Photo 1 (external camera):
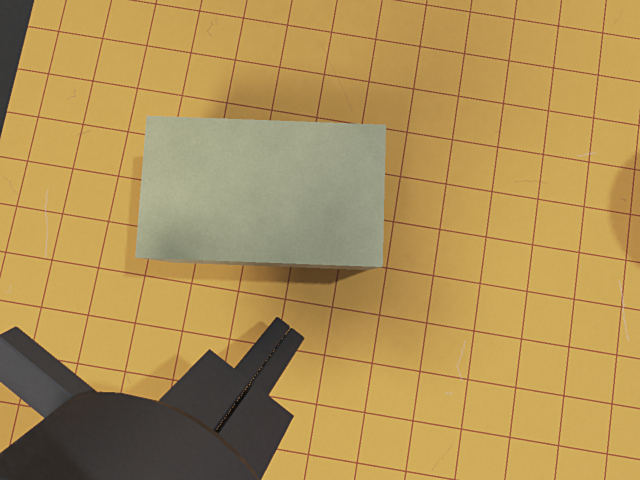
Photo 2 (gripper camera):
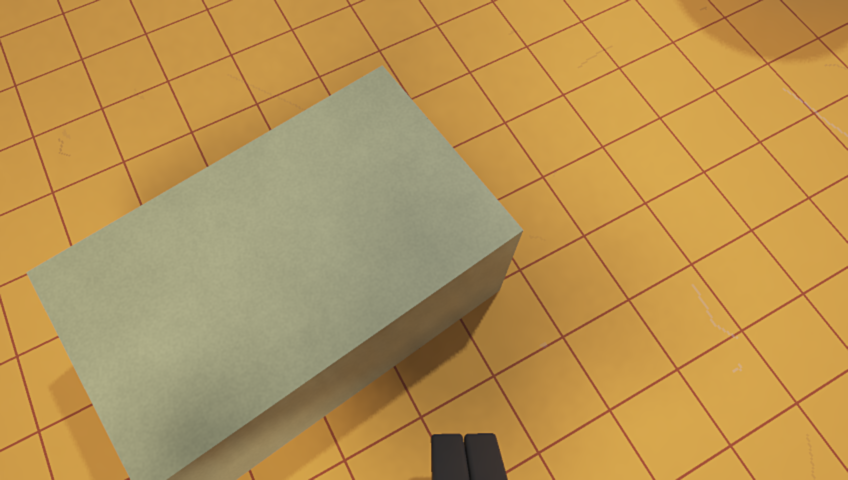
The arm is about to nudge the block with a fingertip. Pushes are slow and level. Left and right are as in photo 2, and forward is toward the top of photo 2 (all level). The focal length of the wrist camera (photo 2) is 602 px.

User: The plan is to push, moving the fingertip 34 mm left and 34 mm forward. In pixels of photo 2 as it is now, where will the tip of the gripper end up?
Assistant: (334, 316)

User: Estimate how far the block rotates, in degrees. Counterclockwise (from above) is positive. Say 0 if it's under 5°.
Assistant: 0
